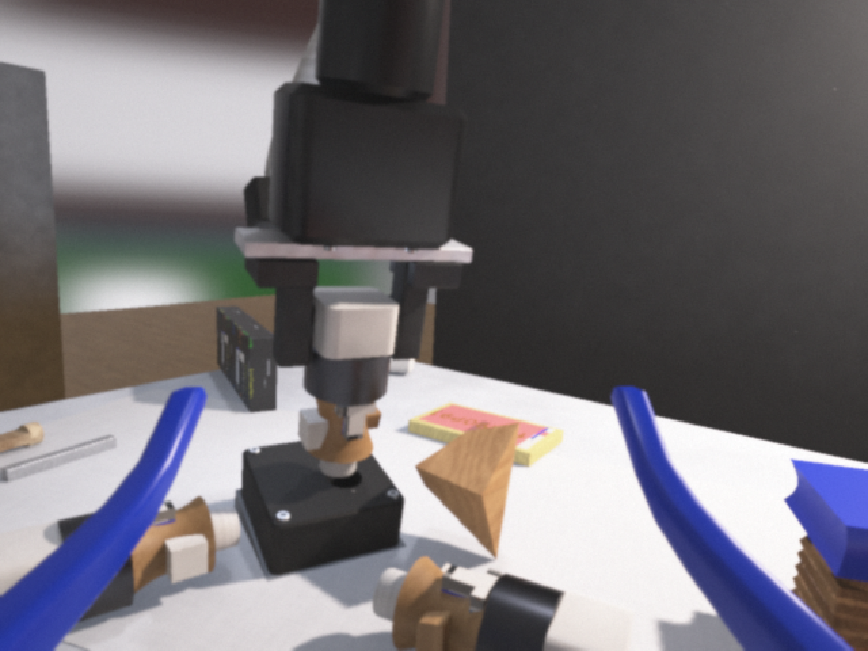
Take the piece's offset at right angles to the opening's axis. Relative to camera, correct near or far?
Far
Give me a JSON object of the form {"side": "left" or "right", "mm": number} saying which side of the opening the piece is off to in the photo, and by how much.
{"side": "left", "mm": 3.6}
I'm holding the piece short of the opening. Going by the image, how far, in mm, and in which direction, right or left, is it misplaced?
3.6 mm, left
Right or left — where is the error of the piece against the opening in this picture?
Left
